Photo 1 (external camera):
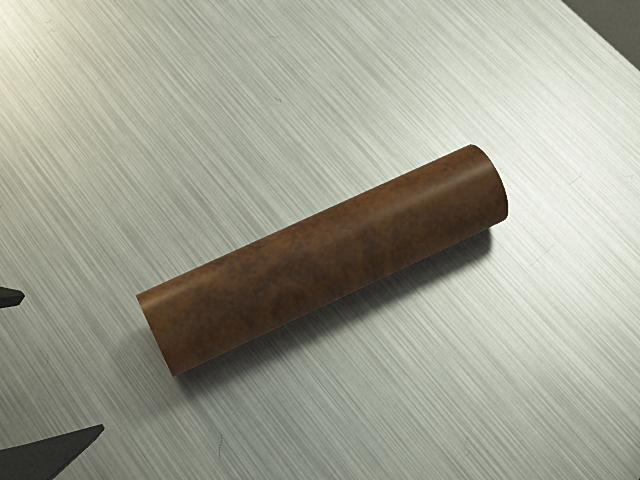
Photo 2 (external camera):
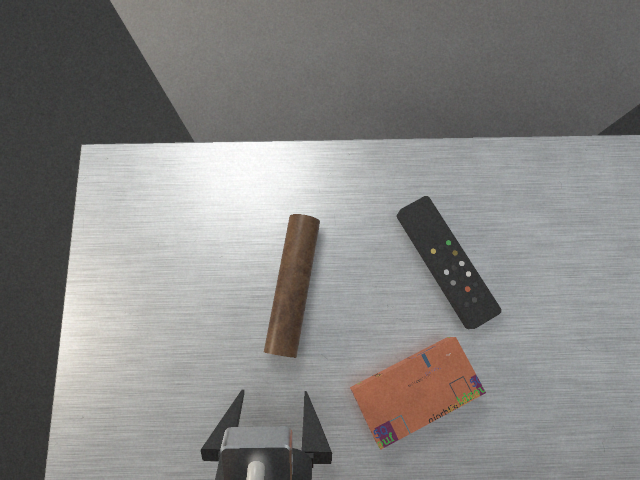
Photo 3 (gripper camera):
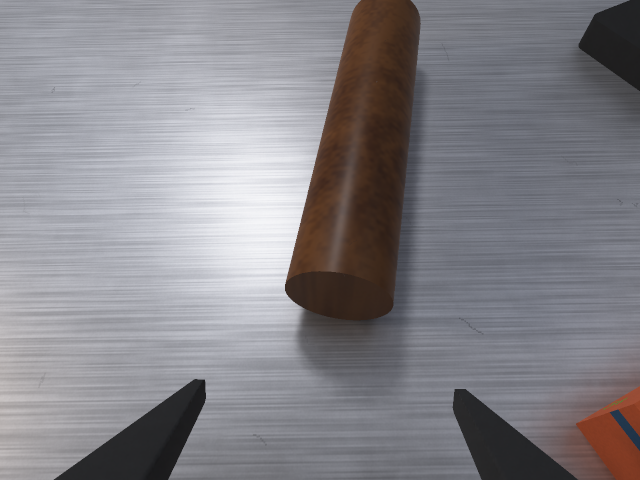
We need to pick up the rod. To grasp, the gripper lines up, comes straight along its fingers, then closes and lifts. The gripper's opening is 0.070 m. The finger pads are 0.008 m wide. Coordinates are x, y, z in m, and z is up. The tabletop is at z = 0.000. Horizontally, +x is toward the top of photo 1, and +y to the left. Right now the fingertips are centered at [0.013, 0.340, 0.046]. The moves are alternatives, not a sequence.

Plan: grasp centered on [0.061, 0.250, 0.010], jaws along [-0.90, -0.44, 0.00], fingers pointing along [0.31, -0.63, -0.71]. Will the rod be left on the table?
No.

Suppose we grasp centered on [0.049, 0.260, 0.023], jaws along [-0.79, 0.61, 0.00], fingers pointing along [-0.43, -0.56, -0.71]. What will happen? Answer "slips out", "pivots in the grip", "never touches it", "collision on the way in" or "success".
collision on the way in

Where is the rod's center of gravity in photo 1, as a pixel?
[325, 256]

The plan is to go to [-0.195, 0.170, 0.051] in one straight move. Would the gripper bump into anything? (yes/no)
no

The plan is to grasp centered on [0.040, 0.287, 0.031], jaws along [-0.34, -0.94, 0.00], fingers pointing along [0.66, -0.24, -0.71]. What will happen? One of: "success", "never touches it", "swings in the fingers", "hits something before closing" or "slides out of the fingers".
slides out of the fingers

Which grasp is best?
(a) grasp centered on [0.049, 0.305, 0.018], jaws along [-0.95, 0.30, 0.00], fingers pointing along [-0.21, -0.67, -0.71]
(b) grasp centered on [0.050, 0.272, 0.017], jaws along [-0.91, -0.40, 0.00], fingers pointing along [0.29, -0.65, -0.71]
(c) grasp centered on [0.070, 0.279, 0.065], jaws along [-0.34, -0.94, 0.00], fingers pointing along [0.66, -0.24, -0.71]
(b)
